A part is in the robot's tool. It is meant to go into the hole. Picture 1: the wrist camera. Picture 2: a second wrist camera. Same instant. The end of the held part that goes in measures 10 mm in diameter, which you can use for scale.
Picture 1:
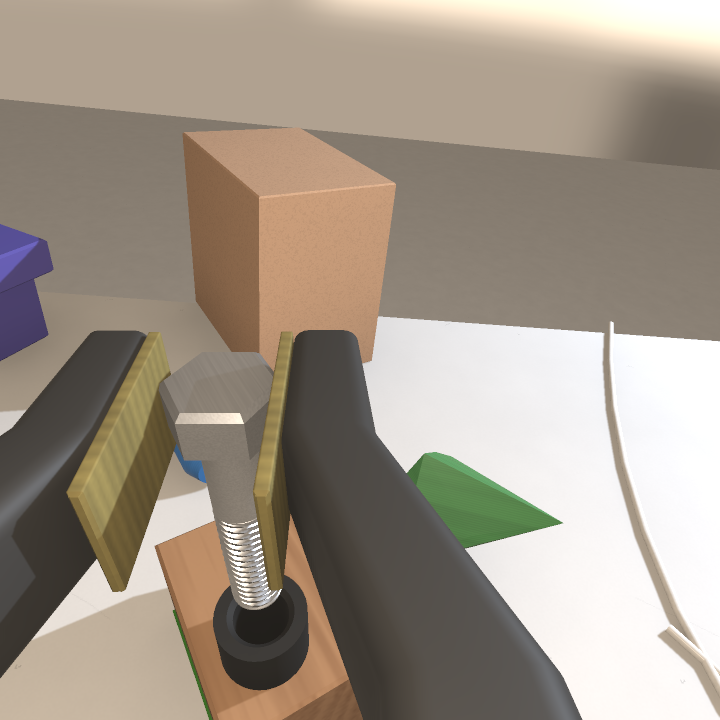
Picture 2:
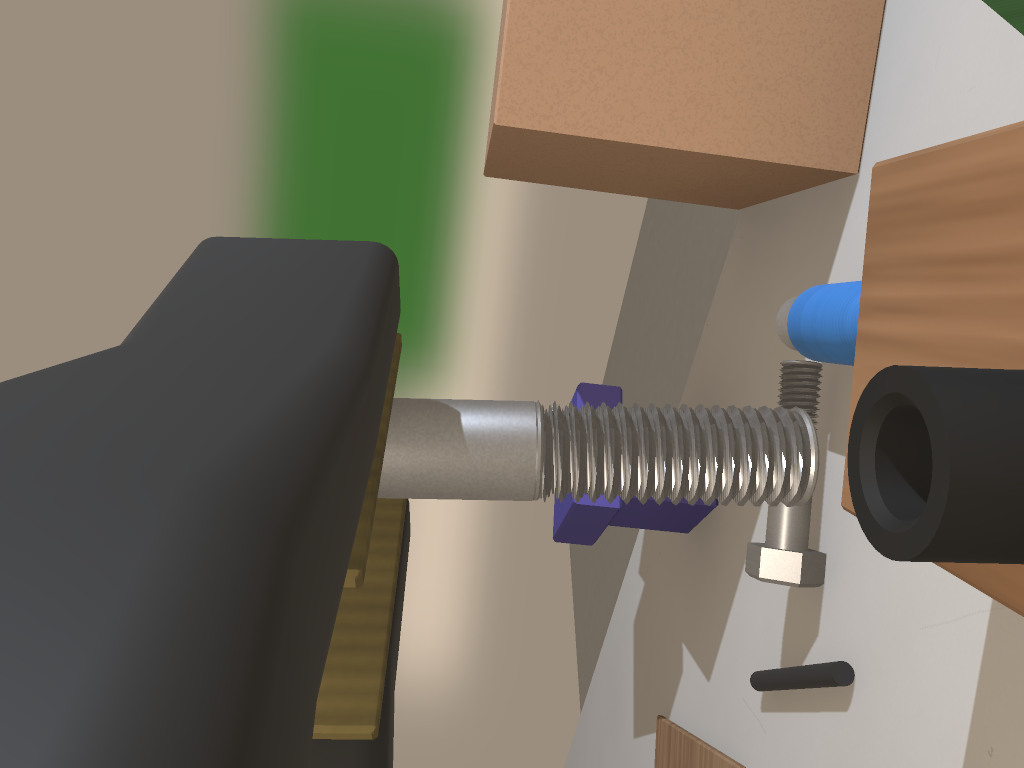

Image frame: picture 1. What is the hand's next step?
It's lined up and straight, so push it straight in.
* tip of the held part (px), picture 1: (257, 587)
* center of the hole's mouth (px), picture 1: (260, 613)
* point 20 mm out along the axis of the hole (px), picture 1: (252, 557)
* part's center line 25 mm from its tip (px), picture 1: (242, 505)
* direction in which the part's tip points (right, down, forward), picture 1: [-0.01, 0.80, 0.60]
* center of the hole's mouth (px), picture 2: (892, 462)
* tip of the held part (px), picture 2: (800, 456)
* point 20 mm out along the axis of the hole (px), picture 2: (694, 456)
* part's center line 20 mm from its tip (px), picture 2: (598, 452)
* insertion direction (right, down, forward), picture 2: [1.00, 0.04, 0.06]
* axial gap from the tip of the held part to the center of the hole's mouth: 0.9 cm
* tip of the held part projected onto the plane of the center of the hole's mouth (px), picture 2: (891, 459)
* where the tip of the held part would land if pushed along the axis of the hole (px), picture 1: (261, 611)

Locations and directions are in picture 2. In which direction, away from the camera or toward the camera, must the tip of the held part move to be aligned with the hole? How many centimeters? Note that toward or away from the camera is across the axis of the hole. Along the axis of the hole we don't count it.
0.0 cm
